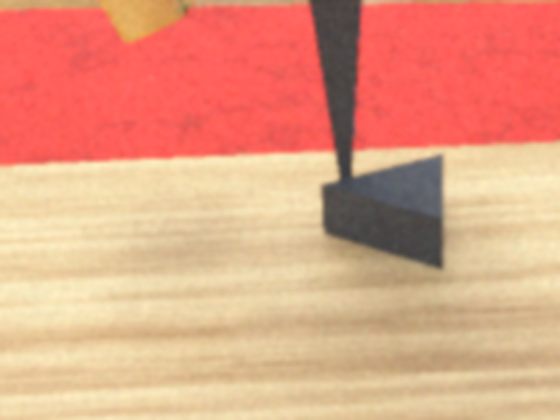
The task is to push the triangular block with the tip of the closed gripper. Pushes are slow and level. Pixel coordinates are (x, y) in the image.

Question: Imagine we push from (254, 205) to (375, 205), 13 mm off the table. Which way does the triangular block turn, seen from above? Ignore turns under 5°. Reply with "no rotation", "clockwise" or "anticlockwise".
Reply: no rotation
